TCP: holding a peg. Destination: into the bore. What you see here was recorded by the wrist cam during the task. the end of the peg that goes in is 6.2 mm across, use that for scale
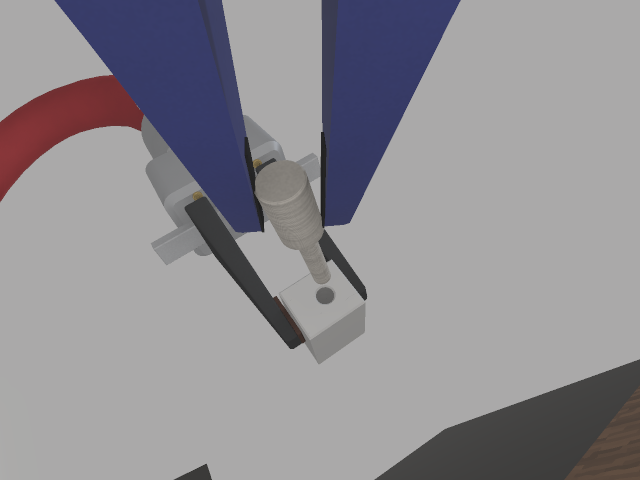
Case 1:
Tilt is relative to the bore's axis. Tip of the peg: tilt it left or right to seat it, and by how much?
Left by 6.0°
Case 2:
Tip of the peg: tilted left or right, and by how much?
Right by 6.0°
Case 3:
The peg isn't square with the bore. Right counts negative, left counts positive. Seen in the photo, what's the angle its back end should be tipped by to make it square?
-6.0°
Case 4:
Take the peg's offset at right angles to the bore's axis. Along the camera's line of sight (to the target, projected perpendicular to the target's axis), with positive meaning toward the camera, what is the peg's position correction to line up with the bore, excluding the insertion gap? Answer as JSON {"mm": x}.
{"mm": 2.7}
